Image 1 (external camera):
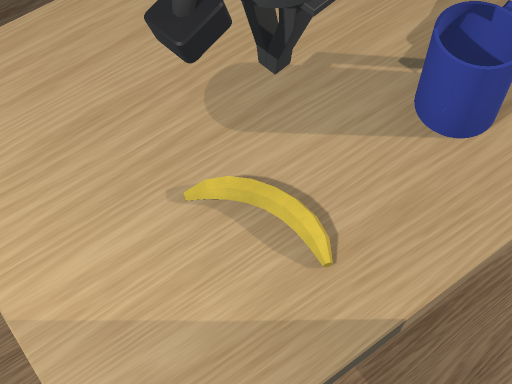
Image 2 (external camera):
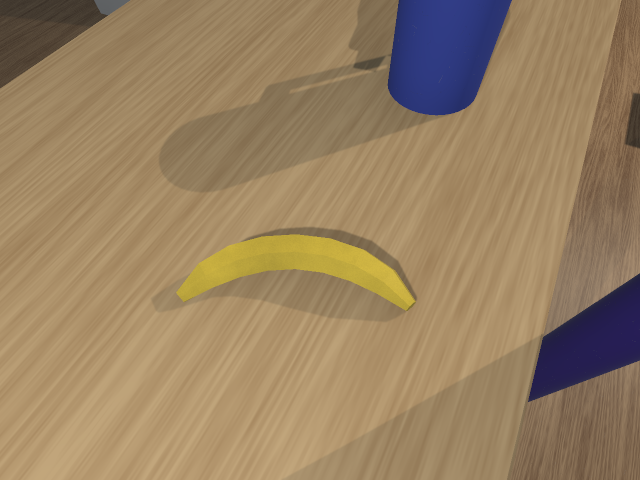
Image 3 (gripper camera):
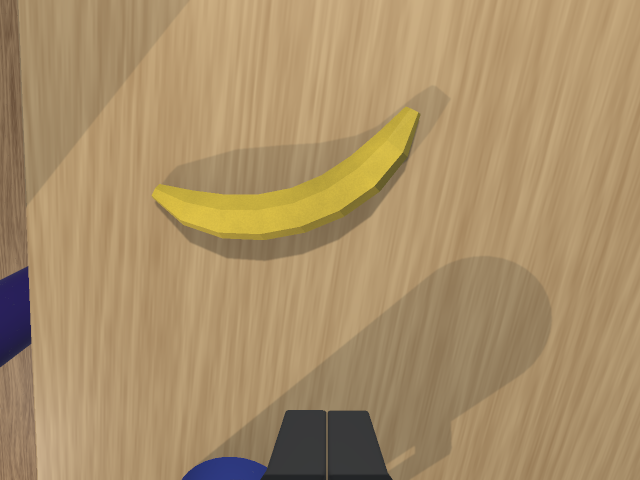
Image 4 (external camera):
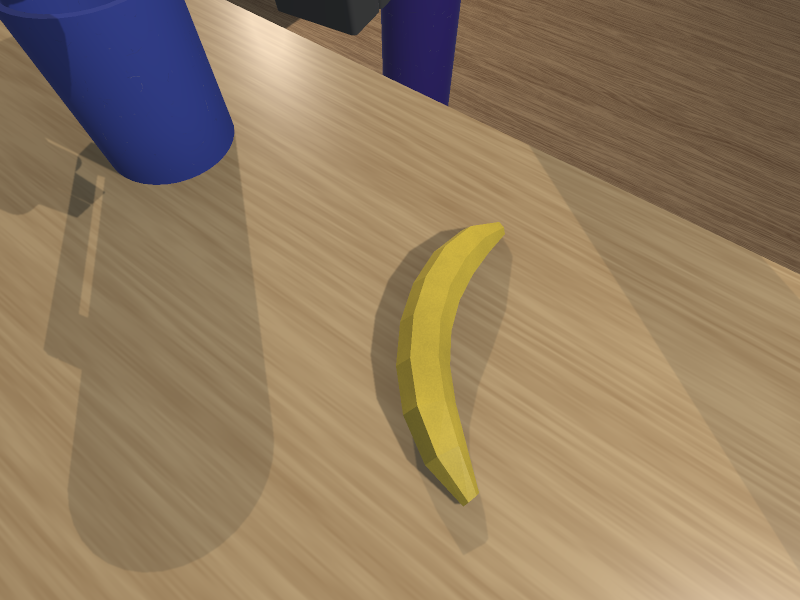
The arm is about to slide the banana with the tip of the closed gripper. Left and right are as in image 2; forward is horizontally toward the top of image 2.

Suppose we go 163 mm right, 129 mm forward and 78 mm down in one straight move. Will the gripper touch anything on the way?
Yes
